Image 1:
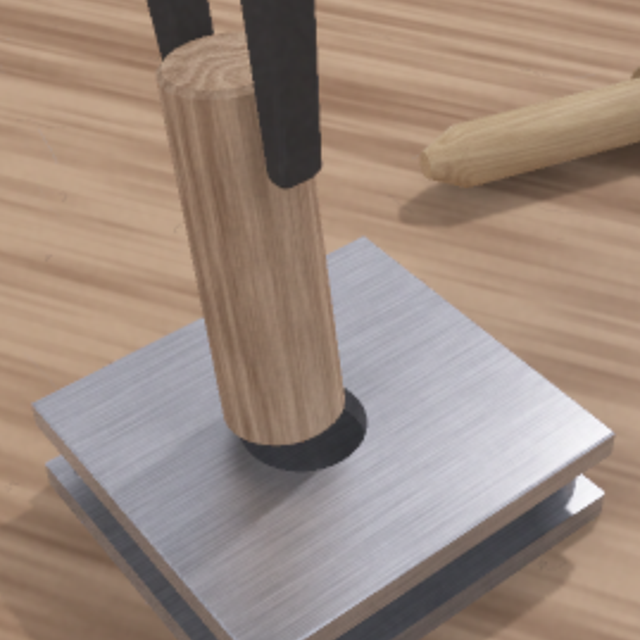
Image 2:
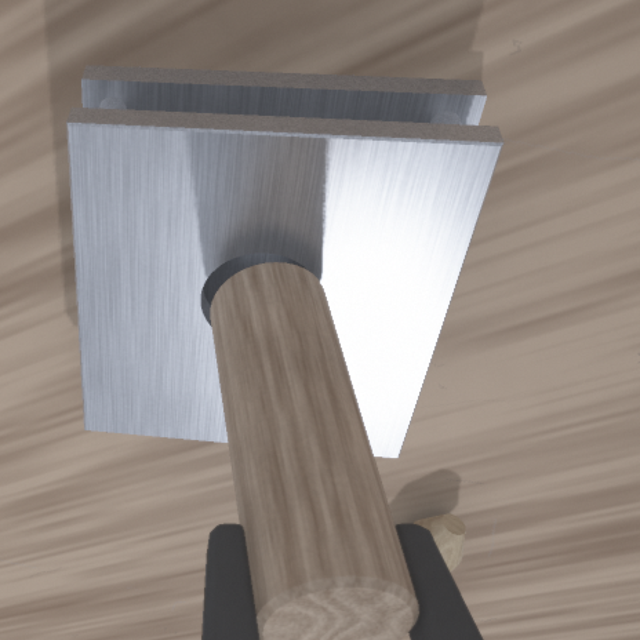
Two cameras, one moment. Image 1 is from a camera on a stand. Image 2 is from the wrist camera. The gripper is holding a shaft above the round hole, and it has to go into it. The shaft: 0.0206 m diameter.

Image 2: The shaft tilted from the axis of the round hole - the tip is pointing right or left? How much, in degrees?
left, 8.3°

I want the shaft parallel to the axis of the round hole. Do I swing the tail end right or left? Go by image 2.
left

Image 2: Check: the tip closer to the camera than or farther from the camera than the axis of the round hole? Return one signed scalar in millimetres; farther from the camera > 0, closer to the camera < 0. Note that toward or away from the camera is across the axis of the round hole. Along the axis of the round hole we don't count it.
-3

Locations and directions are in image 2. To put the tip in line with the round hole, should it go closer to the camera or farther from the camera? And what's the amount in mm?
farther, 3 mm

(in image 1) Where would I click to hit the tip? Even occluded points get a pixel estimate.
[284, 408]

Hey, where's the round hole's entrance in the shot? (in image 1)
[302, 423]

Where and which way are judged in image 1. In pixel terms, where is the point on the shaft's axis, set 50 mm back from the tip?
[241, 149]

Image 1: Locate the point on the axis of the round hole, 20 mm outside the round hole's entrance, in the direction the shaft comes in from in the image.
[299, 338]

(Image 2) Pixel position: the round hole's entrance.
[260, 301]

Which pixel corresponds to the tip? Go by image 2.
[267, 305]

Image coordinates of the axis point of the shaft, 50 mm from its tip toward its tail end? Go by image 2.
[316, 534]

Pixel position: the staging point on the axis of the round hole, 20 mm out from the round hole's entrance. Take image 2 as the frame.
[258, 376]

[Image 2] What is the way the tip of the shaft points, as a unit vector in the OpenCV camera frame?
[0.00, -0.70, 0.71]

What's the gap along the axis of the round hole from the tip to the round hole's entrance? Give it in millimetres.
5 mm

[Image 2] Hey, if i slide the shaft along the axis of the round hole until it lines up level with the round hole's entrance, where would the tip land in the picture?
[267, 289]

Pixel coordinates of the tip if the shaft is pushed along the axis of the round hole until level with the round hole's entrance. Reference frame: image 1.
[285, 427]
